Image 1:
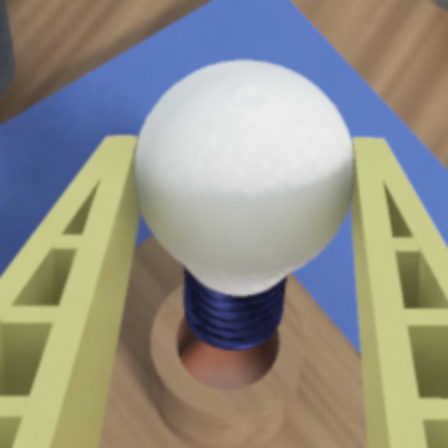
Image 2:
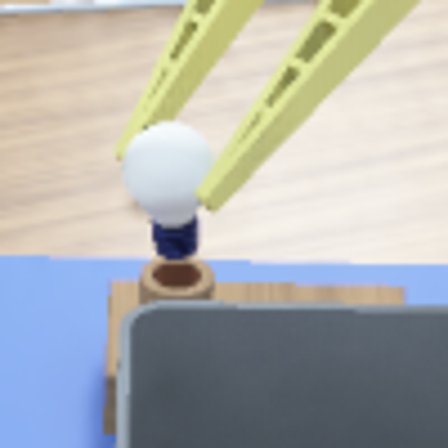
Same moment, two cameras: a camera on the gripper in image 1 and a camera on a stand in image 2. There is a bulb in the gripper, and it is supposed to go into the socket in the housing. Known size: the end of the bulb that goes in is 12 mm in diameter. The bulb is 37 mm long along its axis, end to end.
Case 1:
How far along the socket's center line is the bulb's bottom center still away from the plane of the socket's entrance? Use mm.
9.1 mm
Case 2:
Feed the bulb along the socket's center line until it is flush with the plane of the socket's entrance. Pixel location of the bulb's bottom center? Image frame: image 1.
[230, 339]
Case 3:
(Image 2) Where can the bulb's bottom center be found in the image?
[177, 245]
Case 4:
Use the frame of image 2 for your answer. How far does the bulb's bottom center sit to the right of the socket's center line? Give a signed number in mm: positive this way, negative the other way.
-0.3
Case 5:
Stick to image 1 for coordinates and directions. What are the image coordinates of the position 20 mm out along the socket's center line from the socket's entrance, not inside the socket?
[233, 271]
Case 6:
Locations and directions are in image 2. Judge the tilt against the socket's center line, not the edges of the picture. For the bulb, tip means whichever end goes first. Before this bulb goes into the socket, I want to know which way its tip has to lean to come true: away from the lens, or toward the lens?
Toward the lens
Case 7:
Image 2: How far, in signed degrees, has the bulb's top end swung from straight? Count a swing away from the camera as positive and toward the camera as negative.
-8°
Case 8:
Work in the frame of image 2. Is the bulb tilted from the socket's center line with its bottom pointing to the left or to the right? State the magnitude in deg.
Right, 6°
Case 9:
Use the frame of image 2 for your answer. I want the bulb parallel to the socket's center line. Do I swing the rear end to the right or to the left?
Right
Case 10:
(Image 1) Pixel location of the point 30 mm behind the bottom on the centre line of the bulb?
[246, 146]
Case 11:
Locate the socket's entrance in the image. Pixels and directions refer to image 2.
[177, 275]
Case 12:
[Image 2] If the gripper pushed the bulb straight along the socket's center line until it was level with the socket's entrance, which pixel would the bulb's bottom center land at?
[176, 274]
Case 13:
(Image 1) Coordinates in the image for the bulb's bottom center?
[232, 310]
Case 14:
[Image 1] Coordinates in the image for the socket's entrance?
[228, 340]
